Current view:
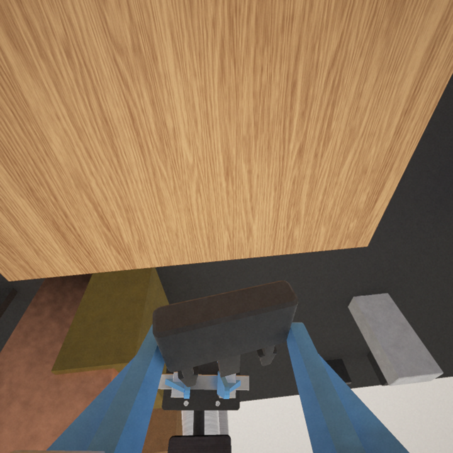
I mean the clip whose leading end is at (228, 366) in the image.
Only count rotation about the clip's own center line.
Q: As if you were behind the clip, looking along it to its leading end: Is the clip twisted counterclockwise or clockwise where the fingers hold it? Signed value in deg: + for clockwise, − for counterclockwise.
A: -14.6

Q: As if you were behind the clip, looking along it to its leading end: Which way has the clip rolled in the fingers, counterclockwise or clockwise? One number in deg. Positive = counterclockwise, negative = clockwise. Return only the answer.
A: 14.6
